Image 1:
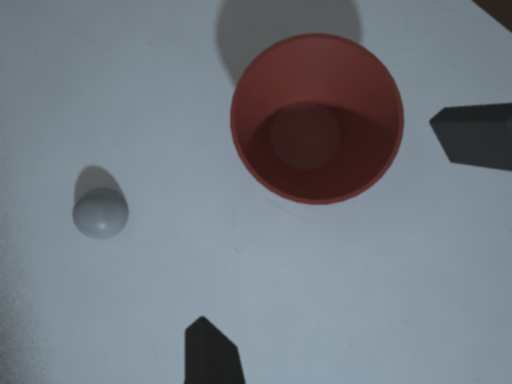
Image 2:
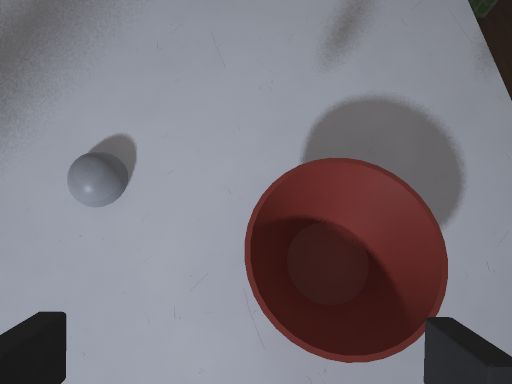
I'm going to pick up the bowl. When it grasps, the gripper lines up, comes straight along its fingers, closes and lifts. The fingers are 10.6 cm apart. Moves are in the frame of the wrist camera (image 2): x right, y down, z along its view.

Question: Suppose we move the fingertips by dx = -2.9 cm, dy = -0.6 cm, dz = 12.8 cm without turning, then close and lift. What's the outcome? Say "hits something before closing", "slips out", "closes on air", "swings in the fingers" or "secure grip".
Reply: swings in the fingers

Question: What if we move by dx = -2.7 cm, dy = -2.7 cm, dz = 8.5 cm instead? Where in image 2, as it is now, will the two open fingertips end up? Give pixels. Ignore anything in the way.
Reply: (102, 225) and (299, 229)

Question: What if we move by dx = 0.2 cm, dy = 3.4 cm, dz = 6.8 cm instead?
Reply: (145, 354) and (361, 356)
